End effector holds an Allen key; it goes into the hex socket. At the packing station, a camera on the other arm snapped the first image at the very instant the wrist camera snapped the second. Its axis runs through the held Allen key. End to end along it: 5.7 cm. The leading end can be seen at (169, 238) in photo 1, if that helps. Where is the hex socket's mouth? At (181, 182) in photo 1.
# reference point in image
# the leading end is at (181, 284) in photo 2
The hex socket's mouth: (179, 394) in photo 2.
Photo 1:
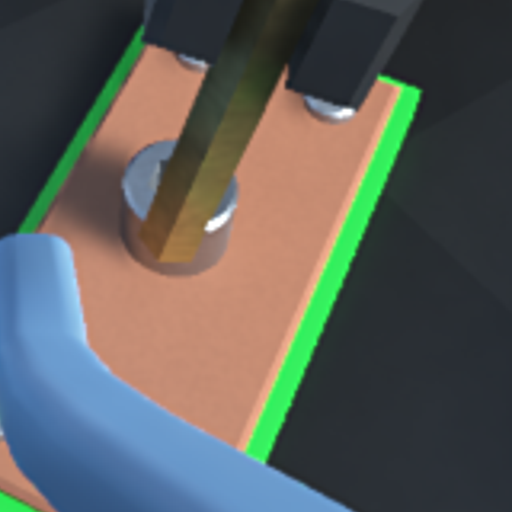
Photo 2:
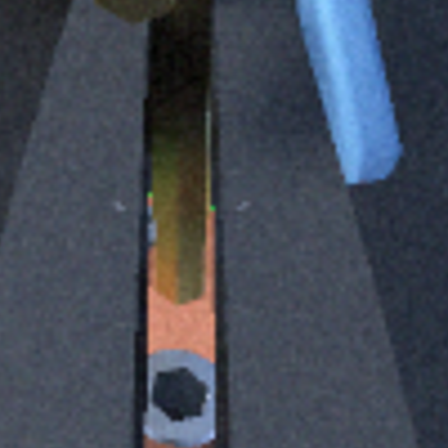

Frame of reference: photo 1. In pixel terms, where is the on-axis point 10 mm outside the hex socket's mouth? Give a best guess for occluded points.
(191, 115)
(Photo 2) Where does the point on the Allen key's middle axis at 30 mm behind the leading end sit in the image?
(181, 59)
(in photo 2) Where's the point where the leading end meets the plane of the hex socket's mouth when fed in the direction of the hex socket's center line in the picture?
(174, 313)
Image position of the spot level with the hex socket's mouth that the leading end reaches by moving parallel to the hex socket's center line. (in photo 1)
(165, 267)
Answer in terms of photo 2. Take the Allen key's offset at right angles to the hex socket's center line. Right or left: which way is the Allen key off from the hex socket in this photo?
It's off to the left.
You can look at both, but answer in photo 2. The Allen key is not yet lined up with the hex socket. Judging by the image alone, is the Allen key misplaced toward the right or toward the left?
Toward the left
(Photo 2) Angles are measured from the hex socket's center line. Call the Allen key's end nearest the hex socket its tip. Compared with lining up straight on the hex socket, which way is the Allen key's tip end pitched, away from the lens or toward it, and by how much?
Away from the lens, 2°
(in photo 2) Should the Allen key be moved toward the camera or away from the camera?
toward the camera
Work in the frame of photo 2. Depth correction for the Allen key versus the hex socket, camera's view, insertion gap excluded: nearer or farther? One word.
nearer
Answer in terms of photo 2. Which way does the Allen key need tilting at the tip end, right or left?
Left
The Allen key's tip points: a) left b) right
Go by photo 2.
b
